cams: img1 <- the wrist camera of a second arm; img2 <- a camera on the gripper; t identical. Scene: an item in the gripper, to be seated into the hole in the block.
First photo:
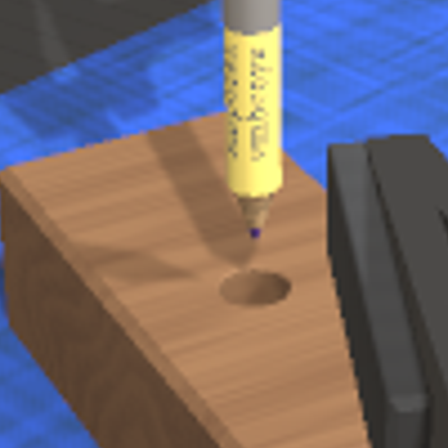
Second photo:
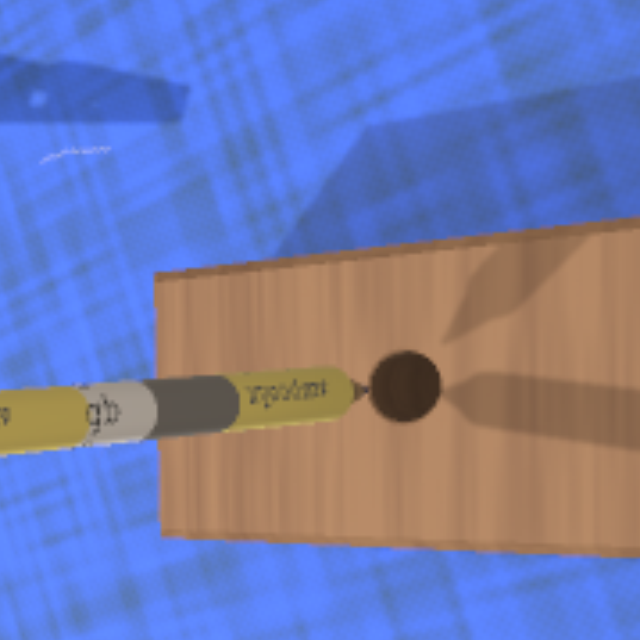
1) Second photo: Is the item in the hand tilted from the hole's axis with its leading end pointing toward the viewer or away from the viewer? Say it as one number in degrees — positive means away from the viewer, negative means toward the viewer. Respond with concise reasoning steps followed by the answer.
Leading end at x=366, y=390
50 mm back along its center line: x=114, y=412
If it were straight, that would be at x=113, y=413
The difference has a component of 0.1 px toward the viewer
At about 7.39 px/mm, that's 0.1 / 7.39 = 0.0 mm
Its rear end leans asin(0.0 / 50) = 0° that way
So: 0
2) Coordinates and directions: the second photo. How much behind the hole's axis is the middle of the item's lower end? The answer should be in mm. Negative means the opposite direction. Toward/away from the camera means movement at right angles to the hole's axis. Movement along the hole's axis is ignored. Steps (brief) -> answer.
The second photo: leading end at x=366, y=390, hole at x=404, y=386
The first photo: leading end at x=255, y=239, hole at x=254, y=286
Let g be the gap along the axis, d the offset away from the second photo's camera, and s the offset downward in the second photo
s ≈ 0.0 mm
In the second photo it looks 4.3 mm out along the axis: 0.49 g + 0.87 d = 4.3
In the first photo it looks 6.3 mm out along the axis: 0.84 g - 0.47 d + 0.26 s = 6.3
Solving: g = 7.8 mm, d = 0.5 mm
So: 0.5
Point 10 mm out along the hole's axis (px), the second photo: x=360, y=390
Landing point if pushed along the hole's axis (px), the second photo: x=399, y=387
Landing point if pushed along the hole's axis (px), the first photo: x=256, y=288
